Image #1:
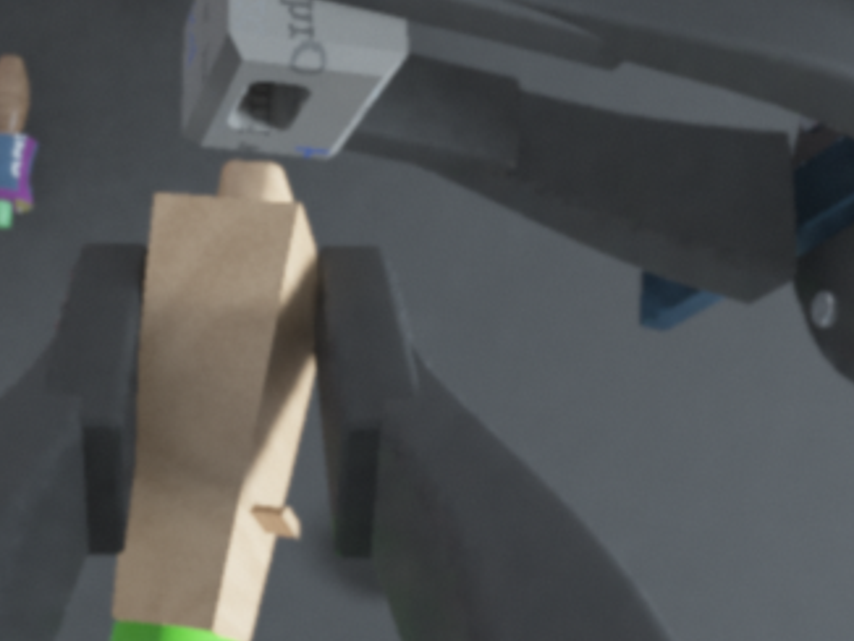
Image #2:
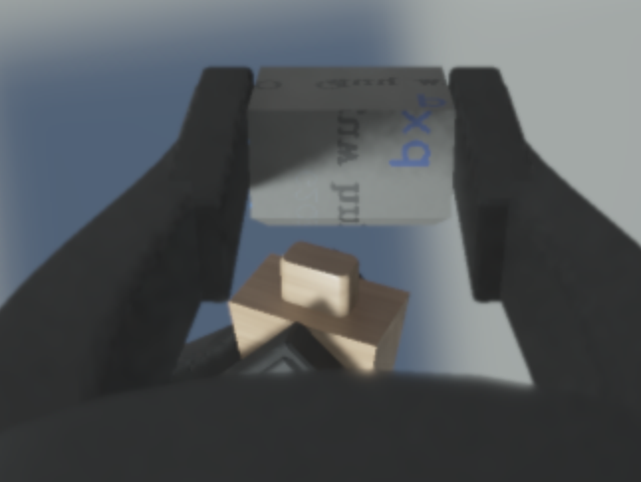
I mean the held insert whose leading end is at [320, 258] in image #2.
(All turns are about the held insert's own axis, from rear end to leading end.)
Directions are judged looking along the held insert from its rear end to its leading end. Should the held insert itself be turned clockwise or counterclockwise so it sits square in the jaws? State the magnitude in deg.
clockwise, 11°

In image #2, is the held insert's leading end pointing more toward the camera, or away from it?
toward
